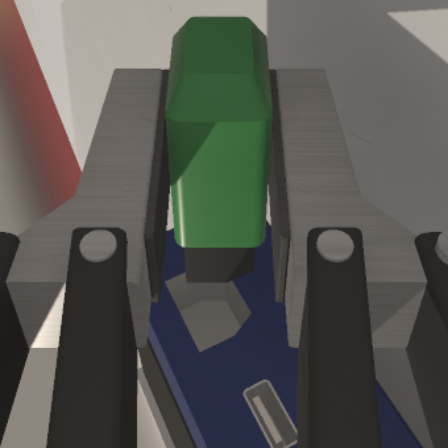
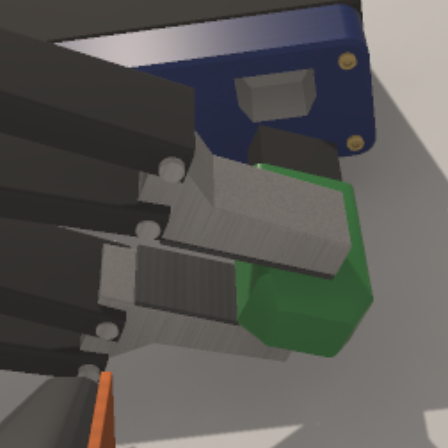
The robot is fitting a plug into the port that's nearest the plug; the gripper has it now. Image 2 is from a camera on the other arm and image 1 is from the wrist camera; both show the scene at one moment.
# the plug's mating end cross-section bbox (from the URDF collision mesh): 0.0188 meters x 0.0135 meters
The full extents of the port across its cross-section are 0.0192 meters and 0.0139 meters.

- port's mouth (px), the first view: (209, 302)
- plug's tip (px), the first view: (220, 244)
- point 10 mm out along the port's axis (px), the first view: (207, 276)
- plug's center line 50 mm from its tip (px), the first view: (219, 56)
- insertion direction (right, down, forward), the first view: [0.04, 0.77, 0.64]
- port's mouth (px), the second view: (276, 96)
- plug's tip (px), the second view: (287, 154)
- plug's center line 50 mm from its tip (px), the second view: (306, 323)
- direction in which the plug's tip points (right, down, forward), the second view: [-0.03, -0.61, 0.79]
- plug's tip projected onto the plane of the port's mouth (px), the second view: (282, 109)
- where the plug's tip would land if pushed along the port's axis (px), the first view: (223, 291)

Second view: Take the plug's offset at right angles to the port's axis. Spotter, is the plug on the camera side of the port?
No

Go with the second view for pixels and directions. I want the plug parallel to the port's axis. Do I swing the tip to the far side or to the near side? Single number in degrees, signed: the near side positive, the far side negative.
-2

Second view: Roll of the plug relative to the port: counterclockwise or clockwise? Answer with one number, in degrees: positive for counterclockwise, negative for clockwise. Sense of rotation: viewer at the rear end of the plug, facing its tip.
-27

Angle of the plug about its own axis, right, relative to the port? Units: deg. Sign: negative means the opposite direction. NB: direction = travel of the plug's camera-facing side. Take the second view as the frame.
27
